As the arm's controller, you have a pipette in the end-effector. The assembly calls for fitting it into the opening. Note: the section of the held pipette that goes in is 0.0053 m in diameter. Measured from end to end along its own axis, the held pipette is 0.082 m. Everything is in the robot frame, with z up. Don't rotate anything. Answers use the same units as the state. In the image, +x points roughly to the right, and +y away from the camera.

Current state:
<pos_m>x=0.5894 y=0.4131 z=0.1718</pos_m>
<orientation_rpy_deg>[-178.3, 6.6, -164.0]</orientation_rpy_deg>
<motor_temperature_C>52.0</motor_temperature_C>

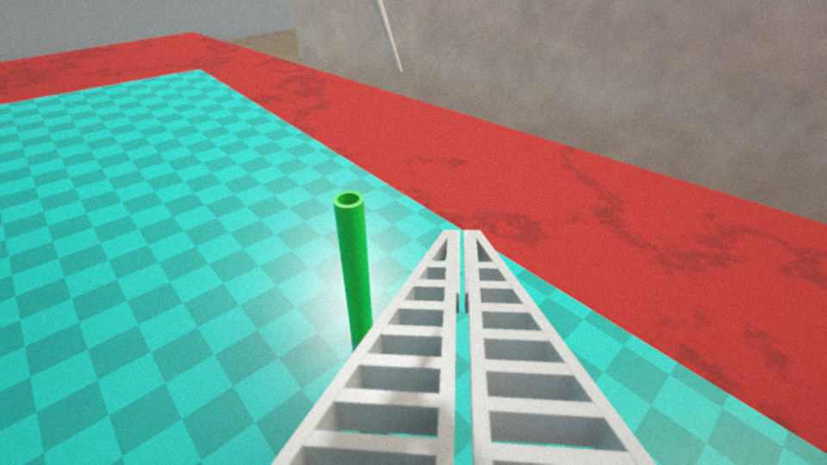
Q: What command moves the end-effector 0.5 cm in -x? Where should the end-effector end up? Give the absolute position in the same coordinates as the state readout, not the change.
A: x=0.5844 y=0.4131 z=0.1718
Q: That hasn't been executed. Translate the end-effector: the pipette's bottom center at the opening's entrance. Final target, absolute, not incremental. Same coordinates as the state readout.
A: x=0.5703 y=0.4156 z=0.1266
